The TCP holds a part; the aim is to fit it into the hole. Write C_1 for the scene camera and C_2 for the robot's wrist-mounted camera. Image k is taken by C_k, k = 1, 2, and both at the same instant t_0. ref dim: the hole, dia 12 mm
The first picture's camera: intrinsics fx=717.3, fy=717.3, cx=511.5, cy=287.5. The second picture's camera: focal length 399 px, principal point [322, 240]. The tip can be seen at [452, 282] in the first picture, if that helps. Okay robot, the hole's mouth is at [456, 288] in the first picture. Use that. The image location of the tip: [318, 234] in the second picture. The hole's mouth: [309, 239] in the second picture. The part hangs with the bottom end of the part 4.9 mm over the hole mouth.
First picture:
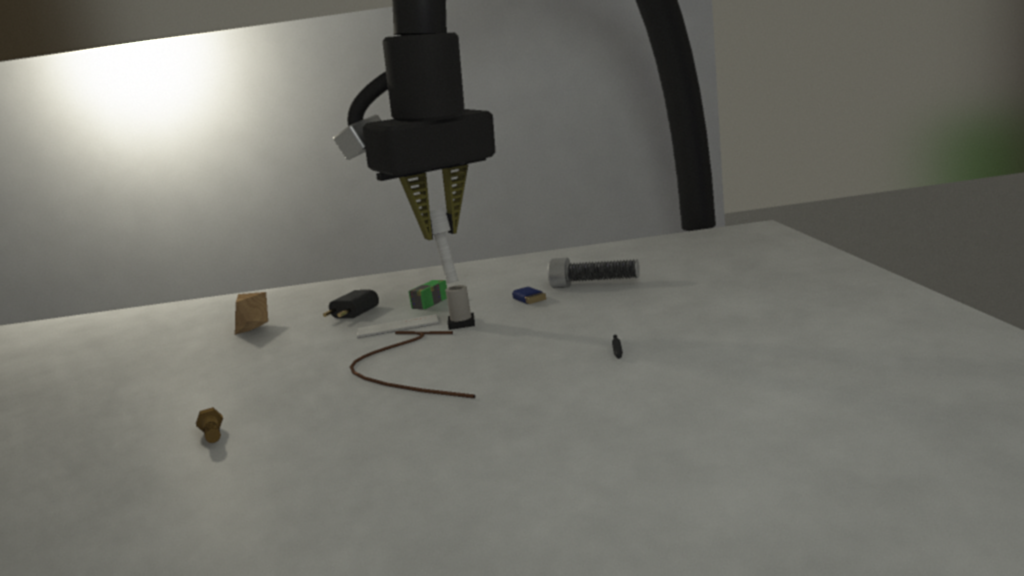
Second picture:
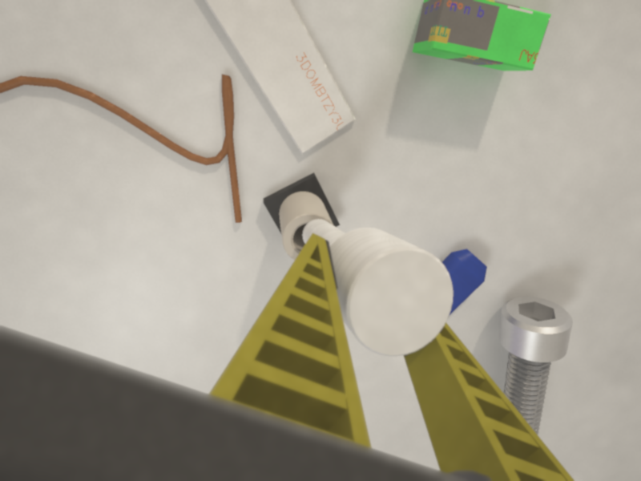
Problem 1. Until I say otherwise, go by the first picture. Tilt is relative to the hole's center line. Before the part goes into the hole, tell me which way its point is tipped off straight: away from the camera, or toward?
Toward
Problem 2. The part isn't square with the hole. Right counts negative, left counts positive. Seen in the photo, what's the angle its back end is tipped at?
6°
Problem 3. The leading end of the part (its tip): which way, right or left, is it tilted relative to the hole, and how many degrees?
Right, 6°
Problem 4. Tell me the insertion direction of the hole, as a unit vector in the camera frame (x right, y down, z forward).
[0.13, 0.96, 0.26]
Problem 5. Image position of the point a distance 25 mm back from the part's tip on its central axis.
[445, 256]
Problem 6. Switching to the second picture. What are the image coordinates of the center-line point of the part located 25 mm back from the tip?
[338, 250]
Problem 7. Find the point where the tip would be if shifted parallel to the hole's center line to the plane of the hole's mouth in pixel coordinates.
[316, 229]
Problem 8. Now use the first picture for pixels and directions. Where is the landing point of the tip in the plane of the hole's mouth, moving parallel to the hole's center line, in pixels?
[453, 287]
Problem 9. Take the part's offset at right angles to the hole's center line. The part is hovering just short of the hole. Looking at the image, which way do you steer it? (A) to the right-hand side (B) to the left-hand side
A
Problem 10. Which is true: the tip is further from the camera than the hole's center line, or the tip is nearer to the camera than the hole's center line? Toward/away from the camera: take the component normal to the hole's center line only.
Further
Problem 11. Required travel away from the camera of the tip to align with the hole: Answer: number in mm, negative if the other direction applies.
-3.8
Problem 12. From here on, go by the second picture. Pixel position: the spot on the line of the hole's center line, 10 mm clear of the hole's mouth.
[313, 250]
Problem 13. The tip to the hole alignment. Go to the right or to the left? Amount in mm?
3.3 mm left
